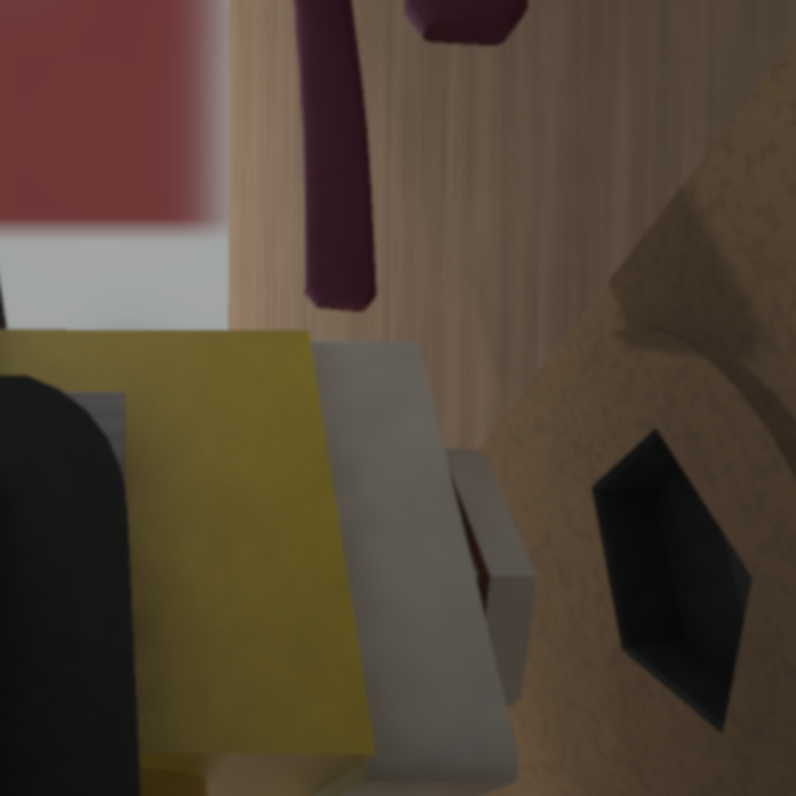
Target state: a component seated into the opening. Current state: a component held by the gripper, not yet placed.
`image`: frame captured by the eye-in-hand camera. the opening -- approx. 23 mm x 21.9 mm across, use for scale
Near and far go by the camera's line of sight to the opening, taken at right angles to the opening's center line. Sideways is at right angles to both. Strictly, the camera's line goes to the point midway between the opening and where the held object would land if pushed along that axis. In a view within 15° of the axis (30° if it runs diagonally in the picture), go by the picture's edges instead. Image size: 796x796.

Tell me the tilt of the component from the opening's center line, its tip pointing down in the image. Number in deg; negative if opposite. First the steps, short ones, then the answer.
Tip at x=488, y=570
30 mm back along its center line: x=158, y=569
If it were straight, that would be at x=159, y=570
The difference has a component of 0.8 px up in the image
At about 12.1 px/mm, that's 0.8 / 12.1 = 0.1 mm
Its back end leans asin(0.1 / 30) = 0° that way
Final answer: 0

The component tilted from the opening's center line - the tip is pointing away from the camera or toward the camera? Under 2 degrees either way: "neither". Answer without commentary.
neither
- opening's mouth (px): x=662, y=570
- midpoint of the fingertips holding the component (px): x=6, y=478
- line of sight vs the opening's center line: 61 degrees
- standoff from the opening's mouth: 15.7 mm
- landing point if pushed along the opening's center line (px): x=661, y=570
